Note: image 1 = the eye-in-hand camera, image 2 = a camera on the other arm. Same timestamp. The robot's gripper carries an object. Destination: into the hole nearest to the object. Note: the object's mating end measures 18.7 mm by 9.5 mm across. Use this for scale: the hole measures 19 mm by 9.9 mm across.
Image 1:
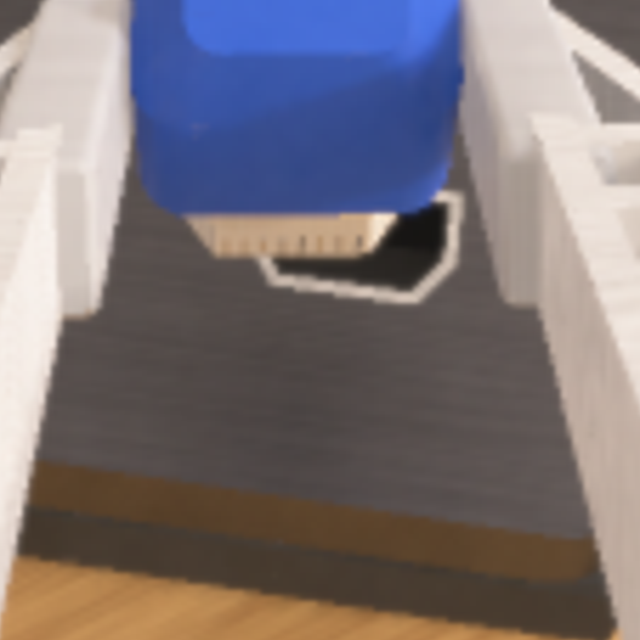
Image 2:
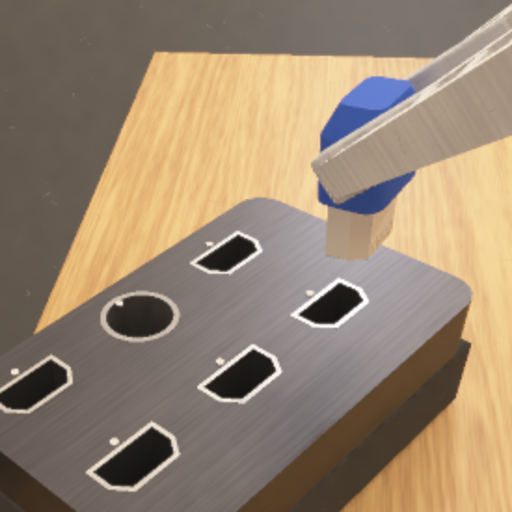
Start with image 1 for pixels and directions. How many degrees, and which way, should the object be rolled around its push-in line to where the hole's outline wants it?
10° clockwise.
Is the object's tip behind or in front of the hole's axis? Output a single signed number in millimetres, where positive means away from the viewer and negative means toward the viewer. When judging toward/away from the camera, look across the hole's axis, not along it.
-7.3
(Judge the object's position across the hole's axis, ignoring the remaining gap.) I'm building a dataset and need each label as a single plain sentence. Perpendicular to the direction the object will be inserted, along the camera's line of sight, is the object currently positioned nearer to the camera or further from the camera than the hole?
It is positioned nearer to the camera.
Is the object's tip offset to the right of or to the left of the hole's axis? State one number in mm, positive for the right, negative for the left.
-5.7
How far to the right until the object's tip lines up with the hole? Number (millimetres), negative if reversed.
5.7
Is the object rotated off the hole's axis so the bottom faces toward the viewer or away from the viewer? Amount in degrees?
Toward, 3°
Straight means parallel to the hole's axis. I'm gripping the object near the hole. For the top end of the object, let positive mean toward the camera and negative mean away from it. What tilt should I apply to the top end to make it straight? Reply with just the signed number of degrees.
3
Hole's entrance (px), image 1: [351, 236]
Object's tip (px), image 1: [290, 204]
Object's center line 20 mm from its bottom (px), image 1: [294, 94]
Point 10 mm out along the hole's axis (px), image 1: [353, 197]
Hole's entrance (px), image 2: [333, 305]
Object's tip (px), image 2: [361, 241]
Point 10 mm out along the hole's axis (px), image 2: [338, 274]
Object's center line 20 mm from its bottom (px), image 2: [369, 162]
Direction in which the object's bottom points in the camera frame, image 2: [0.09, 0.73, 0.67]
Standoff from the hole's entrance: 25.9 mm
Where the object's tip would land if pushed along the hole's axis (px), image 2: [347, 326]
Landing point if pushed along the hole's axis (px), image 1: [292, 306]
